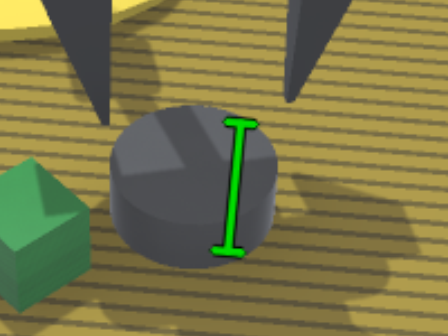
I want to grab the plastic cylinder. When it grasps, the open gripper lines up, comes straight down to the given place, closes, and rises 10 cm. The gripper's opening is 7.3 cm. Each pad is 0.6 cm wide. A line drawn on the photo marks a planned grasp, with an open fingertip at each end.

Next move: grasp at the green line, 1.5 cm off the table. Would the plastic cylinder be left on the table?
No.
